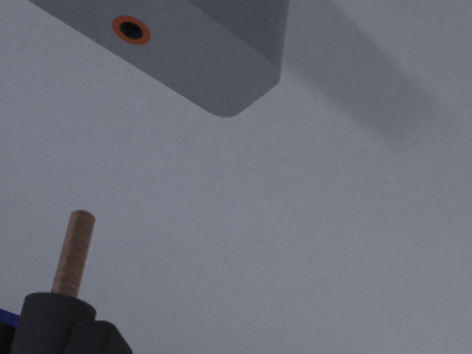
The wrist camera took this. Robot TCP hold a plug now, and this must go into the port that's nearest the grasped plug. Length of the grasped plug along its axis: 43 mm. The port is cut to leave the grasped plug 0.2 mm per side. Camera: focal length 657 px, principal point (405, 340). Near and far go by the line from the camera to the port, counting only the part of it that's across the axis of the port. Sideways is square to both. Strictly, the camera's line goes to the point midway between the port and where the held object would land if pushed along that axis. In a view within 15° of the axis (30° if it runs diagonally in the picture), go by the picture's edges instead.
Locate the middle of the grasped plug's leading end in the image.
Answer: (84, 213)

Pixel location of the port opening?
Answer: (131, 30)

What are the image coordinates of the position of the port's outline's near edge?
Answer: (133, 22)

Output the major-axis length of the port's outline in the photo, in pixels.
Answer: 25

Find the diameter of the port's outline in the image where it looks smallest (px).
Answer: 15

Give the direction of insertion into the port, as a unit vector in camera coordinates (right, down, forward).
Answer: [0.02, -0.92, 0.38]

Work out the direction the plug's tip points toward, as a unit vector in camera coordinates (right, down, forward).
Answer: [0.02, -0.92, 0.38]

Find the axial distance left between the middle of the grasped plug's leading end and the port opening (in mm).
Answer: 43.0
